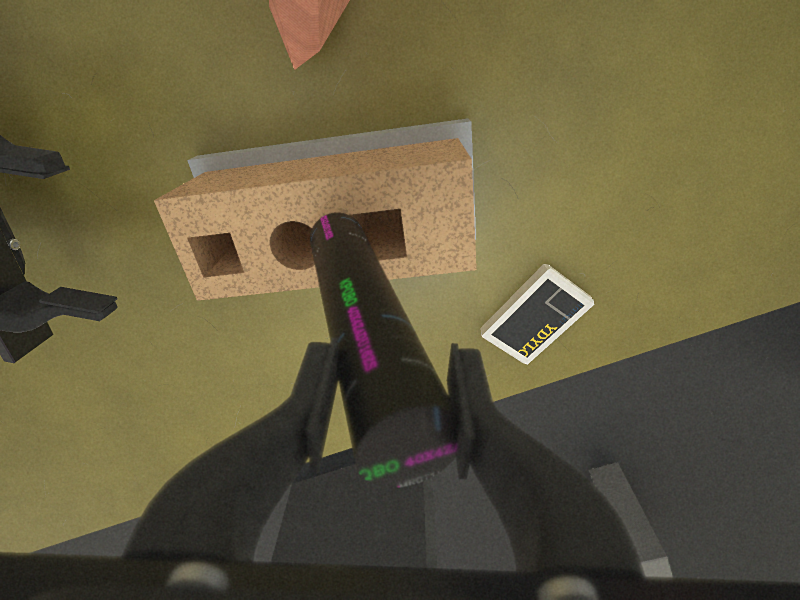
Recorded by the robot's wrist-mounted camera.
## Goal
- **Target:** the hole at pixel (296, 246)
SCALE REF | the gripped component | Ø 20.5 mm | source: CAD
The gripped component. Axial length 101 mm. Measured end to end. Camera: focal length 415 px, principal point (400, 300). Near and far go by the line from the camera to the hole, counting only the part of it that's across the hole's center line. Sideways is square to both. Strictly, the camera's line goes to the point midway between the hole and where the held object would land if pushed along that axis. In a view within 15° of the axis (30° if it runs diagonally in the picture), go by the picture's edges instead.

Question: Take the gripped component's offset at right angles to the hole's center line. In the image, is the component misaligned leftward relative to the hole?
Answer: No
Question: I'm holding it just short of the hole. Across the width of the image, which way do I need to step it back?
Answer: To the left.
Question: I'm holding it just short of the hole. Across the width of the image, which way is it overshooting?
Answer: To the right.
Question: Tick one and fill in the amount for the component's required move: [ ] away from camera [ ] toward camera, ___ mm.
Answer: Away from camera, 13 mm
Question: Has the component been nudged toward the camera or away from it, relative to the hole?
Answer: Toward it
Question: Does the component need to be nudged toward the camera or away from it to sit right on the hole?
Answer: Away from it
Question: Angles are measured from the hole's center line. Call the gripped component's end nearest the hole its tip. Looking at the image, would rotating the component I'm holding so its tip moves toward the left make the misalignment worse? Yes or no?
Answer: Yes
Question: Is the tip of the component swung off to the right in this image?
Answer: No.
